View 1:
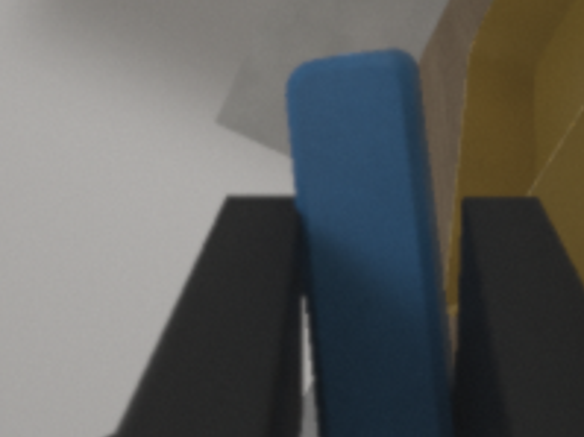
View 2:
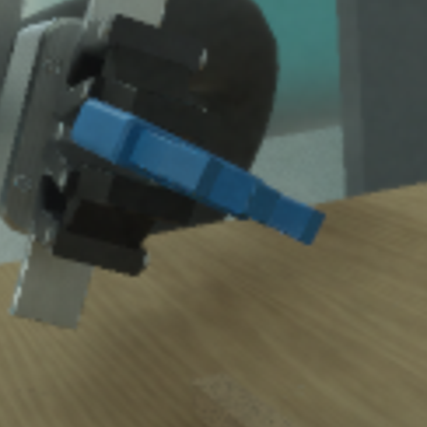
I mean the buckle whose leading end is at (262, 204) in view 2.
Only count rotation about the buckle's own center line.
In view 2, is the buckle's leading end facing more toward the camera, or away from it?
Toward
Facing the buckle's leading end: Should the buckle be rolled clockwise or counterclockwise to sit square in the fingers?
Counterclockwise
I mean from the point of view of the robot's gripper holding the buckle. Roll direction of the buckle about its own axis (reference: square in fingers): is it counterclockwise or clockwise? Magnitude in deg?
Counterclockwise, 7.4 deg
